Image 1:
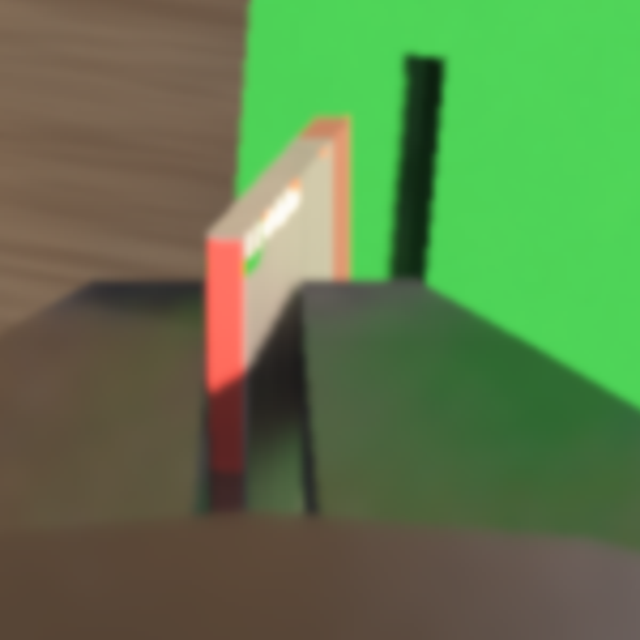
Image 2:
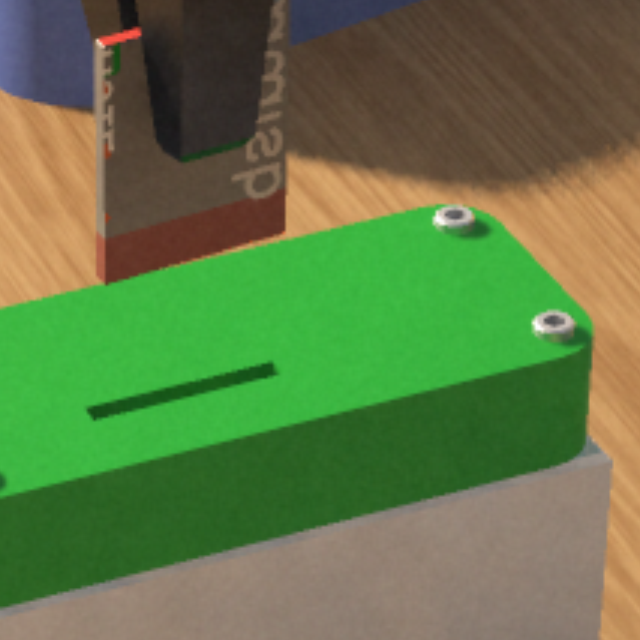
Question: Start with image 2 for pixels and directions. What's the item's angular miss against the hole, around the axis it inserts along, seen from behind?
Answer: 4 degrees counterclockwise
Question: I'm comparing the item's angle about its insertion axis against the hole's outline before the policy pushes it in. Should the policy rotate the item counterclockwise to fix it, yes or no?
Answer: No.
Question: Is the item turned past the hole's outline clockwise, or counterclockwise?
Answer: counterclockwise
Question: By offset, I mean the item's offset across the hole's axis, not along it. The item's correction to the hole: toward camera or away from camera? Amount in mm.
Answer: Away from camera, 1.5 mm.
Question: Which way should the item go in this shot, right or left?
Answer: It should go left.
